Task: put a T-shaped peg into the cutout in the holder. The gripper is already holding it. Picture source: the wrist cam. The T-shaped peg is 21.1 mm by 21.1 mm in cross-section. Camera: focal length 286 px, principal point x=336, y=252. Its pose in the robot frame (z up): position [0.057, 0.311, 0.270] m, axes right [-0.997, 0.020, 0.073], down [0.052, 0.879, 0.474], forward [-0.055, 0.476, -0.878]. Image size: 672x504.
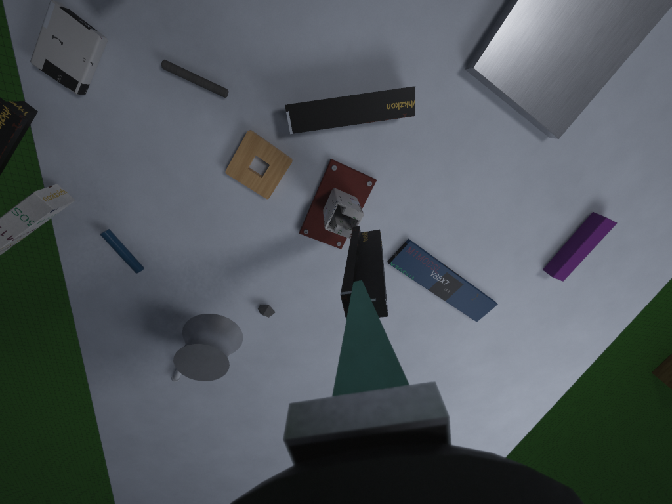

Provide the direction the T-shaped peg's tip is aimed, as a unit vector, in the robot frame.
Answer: [-0.18, 0.08, -0.98]
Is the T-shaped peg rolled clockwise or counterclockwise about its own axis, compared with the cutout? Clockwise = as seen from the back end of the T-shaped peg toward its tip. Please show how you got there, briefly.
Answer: Across its tip, its midline runs from x=355, y=239 to x=380, y=235
Matched to the cutout, that would run from x=356, y=231 to x=379, y=242
So it's rolled about 36° counterclockwise
Answer: Counterclockwise
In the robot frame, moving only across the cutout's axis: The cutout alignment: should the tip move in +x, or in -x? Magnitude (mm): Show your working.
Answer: Move right ≈ -14.4 mm, along [-0.95, -0.30, 0.00]
Move away from the camera ≈ -13.8 mm, along [-0.30, 0.95, 0.00]
x: -14.4 × -0.95 + -13.8 × -0.3 = 17.8 mm
Answer: +x, 17.8 mm
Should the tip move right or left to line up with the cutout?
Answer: Left
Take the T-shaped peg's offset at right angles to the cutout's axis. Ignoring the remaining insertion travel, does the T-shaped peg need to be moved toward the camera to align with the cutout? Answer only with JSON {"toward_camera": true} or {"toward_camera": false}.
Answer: {"toward_camera": true}
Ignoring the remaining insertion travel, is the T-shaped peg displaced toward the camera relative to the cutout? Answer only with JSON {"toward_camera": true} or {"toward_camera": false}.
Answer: {"toward_camera": false}
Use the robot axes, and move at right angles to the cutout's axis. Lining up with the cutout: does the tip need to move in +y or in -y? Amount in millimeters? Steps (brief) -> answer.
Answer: Move right ≈ -14.4 mm, along [-0.95, -0.30, 0.00]
Move away from the camera ≈ -13.8 mm, along [-0.30, 0.95, 0.00]
y: -14.4 × -0.3 + -13.8 × 0.95 = -8.8 mm
Answer: -y, 8.8 mm
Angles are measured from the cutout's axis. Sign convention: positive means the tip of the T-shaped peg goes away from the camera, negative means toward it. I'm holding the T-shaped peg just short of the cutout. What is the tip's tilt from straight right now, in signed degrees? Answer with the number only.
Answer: 8
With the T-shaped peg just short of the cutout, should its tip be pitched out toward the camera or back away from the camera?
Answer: Out toward the camera
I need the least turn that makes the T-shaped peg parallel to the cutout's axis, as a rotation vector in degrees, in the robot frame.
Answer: [-5, -11, 0]
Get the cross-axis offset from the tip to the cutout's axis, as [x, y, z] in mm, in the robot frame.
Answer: [17.9, -8.9, 0.0]
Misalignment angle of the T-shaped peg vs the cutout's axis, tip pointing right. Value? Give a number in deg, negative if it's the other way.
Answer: 9
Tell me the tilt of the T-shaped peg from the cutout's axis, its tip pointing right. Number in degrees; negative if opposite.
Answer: 9
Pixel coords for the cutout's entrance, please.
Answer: x=344, y=221
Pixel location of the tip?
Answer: x=367, y=237
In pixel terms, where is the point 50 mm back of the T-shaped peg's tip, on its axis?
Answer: x=366, y=264
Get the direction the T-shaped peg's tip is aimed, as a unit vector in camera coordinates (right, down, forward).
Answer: [0.11, -0.40, 0.91]
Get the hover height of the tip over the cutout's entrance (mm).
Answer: 14.0 mm
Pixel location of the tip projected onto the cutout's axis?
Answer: x=346, y=228
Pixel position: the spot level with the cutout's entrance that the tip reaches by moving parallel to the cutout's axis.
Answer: x=365, y=230
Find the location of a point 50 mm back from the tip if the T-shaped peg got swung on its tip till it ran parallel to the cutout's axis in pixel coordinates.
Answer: x=380, y=269
